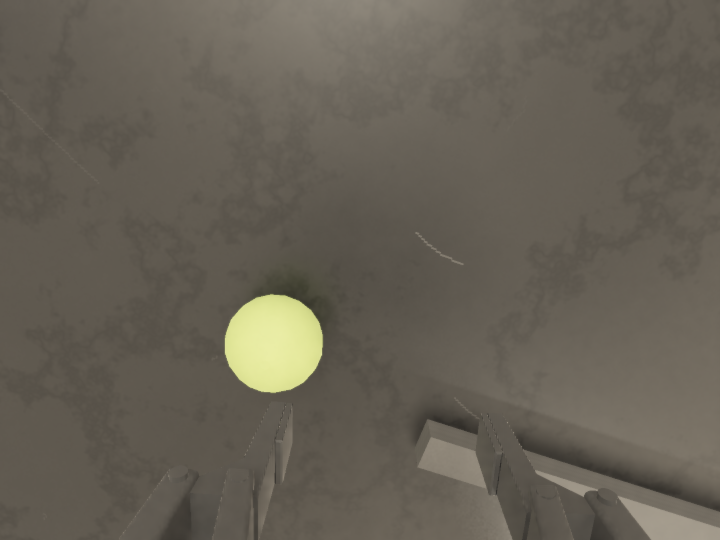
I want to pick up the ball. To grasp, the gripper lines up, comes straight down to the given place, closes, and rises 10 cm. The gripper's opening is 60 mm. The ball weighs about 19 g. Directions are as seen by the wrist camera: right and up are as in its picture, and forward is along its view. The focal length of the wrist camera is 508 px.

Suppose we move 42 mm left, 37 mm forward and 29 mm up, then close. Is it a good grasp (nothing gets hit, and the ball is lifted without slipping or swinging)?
Yes.

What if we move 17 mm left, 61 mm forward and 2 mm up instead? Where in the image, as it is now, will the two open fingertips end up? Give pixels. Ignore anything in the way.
[272, 376] and [407, 383]

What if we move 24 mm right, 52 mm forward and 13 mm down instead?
[365, 417] and [506, 424]

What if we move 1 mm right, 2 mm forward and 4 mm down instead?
[295, 433] and [477, 443]

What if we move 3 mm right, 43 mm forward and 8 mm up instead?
[313, 371] and [459, 378]

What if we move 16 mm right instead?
[342, 422] and [527, 432]

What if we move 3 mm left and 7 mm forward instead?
[285, 416] and [462, 425]

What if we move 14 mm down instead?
[292, 465] and [477, 475]

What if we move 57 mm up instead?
[292, 246] and [477, 255]
